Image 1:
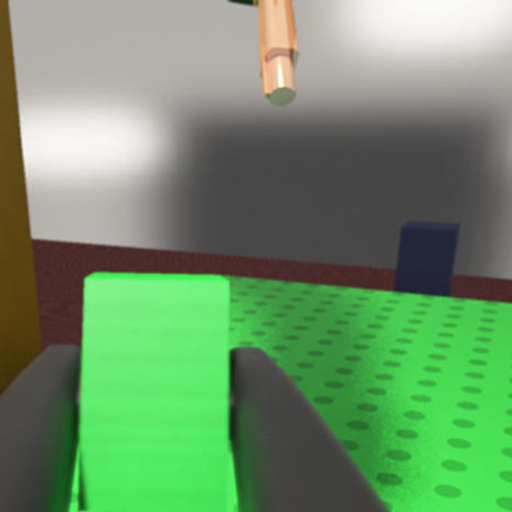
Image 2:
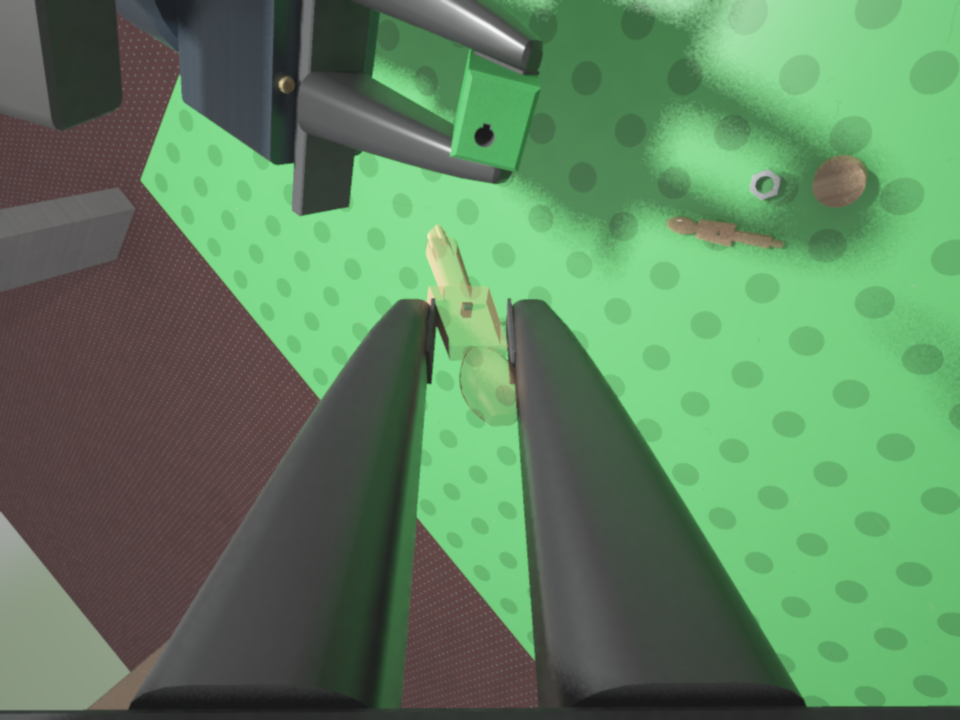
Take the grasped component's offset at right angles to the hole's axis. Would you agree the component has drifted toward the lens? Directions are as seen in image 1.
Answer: Yes
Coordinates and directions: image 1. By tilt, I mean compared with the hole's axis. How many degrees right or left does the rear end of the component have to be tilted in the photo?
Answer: 2° right.
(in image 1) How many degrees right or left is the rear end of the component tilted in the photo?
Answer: 2° left.
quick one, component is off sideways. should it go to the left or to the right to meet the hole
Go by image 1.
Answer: to the left
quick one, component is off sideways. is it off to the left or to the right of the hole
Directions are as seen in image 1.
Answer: to the right
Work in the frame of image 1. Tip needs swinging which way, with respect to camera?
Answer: Away from the camera.
